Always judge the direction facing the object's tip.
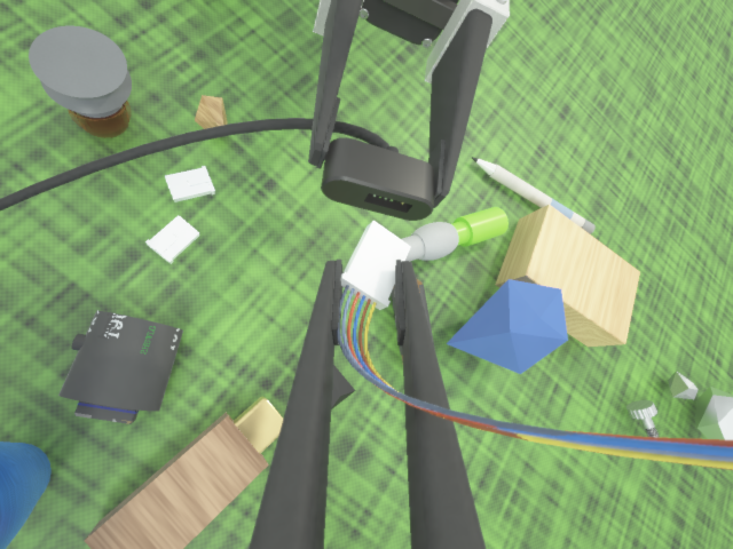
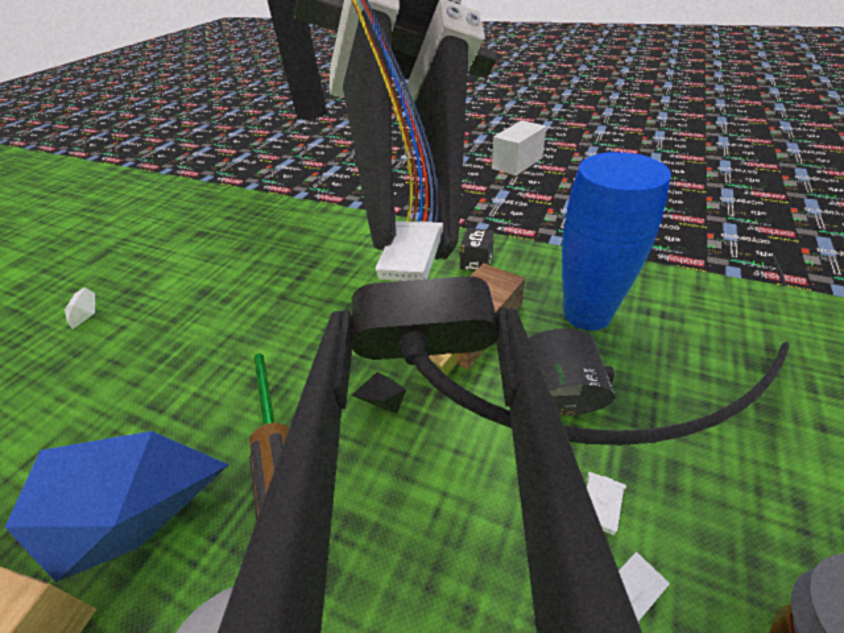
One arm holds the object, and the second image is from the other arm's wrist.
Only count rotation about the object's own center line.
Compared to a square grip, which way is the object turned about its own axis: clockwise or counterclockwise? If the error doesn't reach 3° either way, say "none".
Counterclockwise
